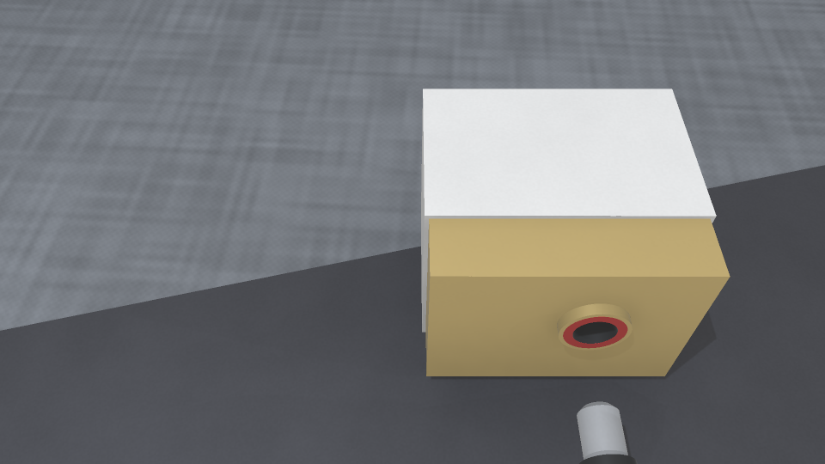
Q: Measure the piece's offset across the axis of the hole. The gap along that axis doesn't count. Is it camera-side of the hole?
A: No.

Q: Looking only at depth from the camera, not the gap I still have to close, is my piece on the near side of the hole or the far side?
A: It's on the far side.

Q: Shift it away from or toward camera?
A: Toward

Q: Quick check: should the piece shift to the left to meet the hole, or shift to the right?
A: It should shift to the right.

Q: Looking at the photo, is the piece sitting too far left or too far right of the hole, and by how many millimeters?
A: Too far left, 3 mm

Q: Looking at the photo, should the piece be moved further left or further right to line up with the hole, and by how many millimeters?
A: Further right, 3 mm
